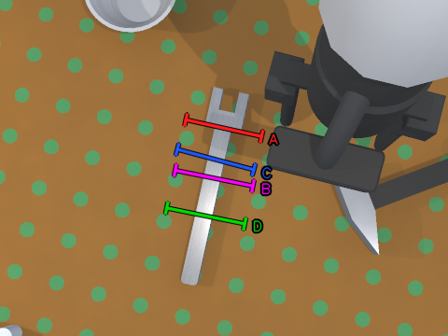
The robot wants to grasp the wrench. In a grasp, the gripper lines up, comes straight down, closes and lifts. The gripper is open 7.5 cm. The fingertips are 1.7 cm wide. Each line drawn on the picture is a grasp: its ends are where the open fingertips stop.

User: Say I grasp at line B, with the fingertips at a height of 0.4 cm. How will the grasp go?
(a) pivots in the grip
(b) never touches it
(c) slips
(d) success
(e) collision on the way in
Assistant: d
